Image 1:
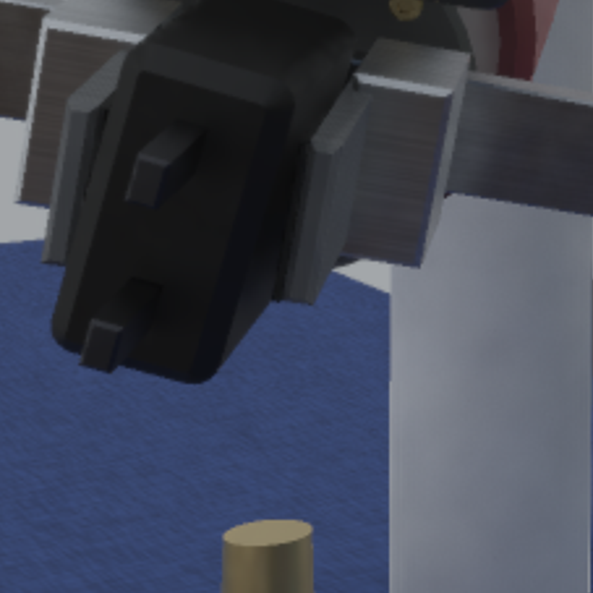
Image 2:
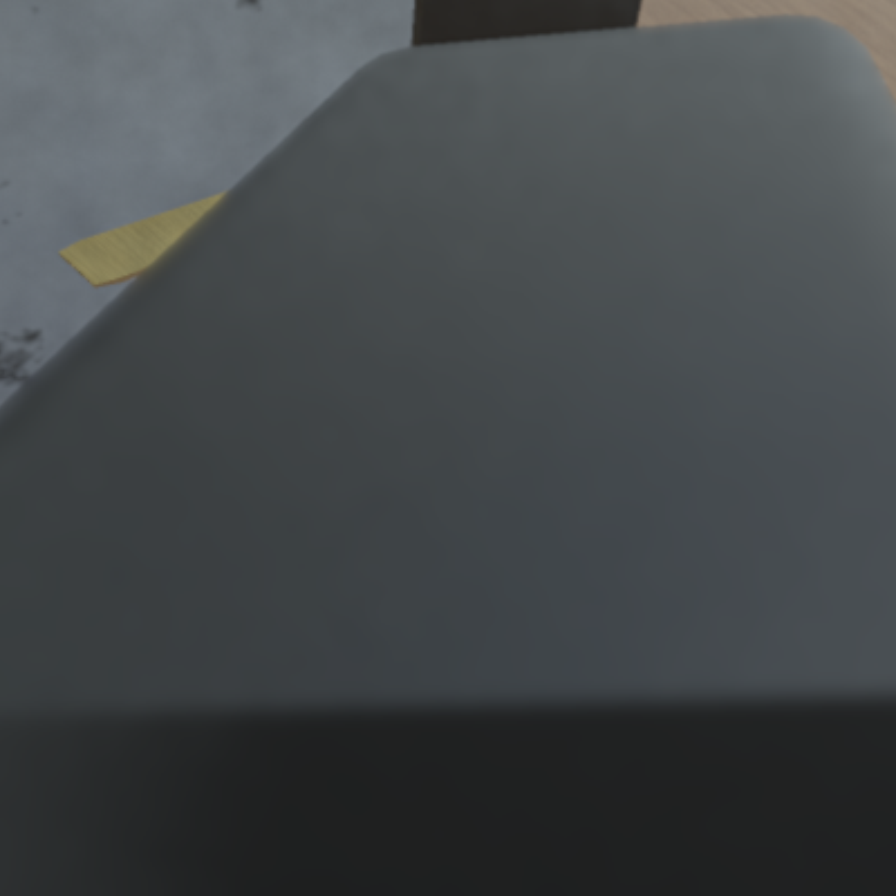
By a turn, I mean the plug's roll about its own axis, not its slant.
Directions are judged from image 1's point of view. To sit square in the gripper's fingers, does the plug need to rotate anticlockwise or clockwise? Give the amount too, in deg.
anticlockwise, 6°
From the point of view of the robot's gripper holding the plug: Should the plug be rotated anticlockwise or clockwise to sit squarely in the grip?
clockwise
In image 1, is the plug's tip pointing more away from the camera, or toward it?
toward
